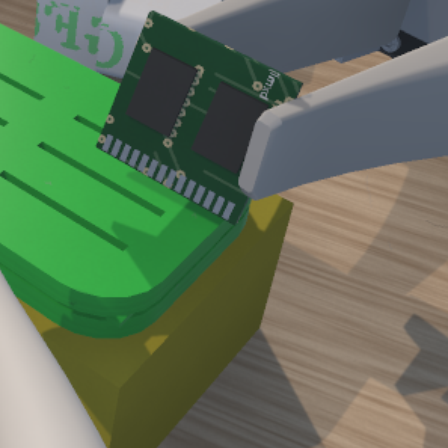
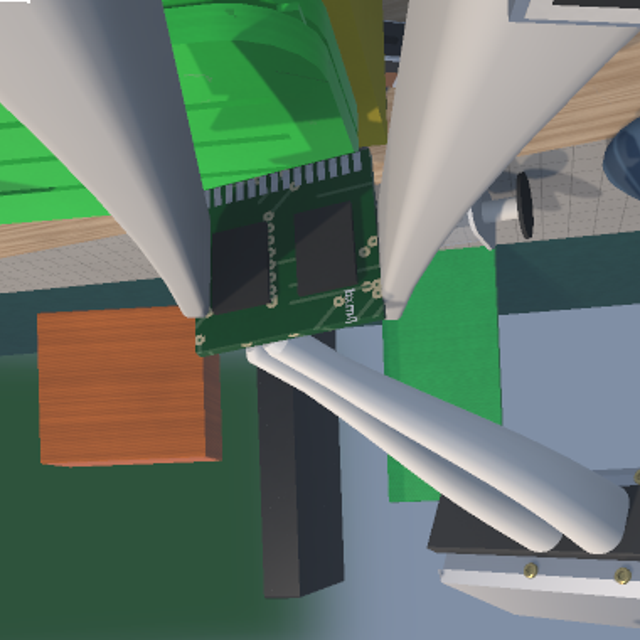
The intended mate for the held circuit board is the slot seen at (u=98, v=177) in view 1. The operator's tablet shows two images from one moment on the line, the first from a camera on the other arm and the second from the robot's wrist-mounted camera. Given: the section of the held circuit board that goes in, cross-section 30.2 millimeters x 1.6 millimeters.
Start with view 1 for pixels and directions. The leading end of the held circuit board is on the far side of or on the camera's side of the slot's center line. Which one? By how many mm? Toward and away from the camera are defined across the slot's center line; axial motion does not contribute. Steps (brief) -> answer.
View 1: leading end at [164, 184], slot at [98, 177]
View 2: leading end at [282, 173], slot at [200, 144]
Let g be the gap along the axis, d the offset away from view 1's camera, and s the offset to the right in view 1
s ≈ 12.7 mm
In view 1 it looks 0.7 mm out along the axis: 0.75 g + 0.66 d - 0.03 s = 0.7
In view 2 it looks 3.8 mm out along the axis: 0.92 g - 0.28 d - 0.29 s = 3.8
Solving: g = 6.4 mm, d = -5.7 mm
Answer: 5.7 mm to the camera's side
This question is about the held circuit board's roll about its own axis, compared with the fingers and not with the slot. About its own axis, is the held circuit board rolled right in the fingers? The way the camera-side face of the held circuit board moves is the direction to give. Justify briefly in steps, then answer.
Across its leading end, its midline runs from [96, 146] to [235, 224]
Square in the fingers, that would run from [110, 141] to [222, 231]
So it's rolled about 20° right
Answer: yes
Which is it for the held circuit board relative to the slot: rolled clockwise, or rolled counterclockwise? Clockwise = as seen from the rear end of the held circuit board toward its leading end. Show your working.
Across its leading end, its midline runs from [96, 146] to [235, 224]
Matched to the slot, that would run from [101, 143] to [232, 227]
So it's rolled about 7° counterclockwise
Answer: counterclockwise
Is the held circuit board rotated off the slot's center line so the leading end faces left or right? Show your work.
Leading end at [164, 184]
30 mm back along its center line: [223, 48]
If it were straight, that would be at [186, 57]
The difference has a component of 36.3 px right
At about 5.75 px/mm, that's 36.3 / 5.75 = 6.3 mm
Its rear end leans asin(6.3 / 30) = 12° that way, so its leading end points left
Answer: left
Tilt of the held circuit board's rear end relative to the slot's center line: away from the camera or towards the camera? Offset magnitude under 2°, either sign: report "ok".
away
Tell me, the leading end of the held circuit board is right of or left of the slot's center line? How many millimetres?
12.7 mm right
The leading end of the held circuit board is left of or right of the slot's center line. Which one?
right
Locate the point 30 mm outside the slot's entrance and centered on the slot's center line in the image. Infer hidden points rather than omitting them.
[115, 56]
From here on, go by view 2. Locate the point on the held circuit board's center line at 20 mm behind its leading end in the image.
[286, 277]
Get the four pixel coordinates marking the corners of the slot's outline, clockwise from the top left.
[110, 150], [288, 133], [291, 138], [115, 155]
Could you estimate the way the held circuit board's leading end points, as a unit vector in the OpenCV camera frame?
[-0.07, -0.94, 0.34]
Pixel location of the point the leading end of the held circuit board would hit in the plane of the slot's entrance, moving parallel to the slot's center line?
[280, 134]
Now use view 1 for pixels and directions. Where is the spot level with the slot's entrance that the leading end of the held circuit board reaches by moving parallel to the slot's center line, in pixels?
[159, 208]
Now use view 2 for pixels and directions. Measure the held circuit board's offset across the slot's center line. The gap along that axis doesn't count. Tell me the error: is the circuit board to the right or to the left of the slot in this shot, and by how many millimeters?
To the right, 13.2 millimeters
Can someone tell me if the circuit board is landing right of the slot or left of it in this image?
It's landing right of it.
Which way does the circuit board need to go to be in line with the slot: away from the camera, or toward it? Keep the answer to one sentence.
It needs to go away from the camera.
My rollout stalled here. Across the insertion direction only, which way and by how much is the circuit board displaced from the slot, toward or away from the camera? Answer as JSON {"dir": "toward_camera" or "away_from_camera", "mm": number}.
{"dir": "toward_camera", "mm": 4.6}
